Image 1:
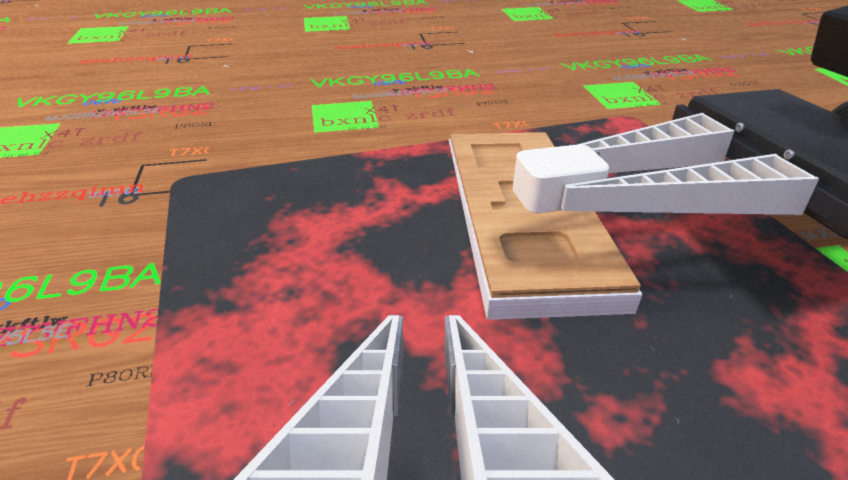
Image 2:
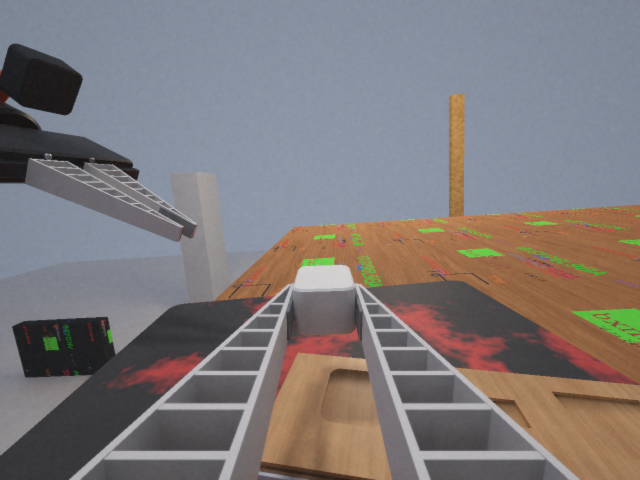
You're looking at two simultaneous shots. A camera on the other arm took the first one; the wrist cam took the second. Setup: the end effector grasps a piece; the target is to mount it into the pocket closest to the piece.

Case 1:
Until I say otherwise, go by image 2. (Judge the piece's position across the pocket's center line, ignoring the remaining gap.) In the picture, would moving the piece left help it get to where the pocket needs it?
No
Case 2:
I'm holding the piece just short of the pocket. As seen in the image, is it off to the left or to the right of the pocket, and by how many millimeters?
To the left, 14 mm
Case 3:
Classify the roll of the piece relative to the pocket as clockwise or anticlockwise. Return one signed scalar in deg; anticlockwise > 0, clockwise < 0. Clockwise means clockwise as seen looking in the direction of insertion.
9.9
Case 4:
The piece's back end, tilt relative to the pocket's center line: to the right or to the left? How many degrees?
1.8° left
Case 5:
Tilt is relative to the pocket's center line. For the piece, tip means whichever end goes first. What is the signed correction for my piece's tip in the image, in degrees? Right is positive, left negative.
-1.8°
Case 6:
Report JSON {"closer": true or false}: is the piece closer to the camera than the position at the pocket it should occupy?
{"closer": false}
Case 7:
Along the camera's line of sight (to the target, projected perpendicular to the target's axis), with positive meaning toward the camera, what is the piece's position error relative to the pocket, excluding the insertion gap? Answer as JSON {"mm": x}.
{"mm": -1}
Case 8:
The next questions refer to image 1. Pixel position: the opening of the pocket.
[538, 246]
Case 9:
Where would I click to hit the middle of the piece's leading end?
[555, 196]
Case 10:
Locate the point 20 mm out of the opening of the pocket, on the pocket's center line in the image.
[542, 215]
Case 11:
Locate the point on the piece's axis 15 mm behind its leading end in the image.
[560, 169]
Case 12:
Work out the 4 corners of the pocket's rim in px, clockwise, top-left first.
[497, 233], [566, 231], [581, 259], [507, 262]
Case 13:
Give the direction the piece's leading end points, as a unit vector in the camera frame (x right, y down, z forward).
[-0.01, 0.81, 0.59]
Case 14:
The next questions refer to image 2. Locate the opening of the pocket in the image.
[353, 393]
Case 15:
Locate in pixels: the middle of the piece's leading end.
[325, 316]
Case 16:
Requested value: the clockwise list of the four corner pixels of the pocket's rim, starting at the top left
[331, 367], [381, 372], [382, 428], [318, 420]
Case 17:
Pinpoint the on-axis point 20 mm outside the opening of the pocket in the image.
[354, 356]
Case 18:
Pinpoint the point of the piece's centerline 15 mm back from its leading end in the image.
[324, 286]
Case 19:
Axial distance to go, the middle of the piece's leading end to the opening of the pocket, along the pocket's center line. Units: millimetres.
40 mm
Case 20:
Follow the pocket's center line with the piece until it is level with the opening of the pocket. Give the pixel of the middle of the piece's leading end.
[325, 391]
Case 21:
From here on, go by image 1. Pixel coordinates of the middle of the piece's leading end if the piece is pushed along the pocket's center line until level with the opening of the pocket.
[545, 261]
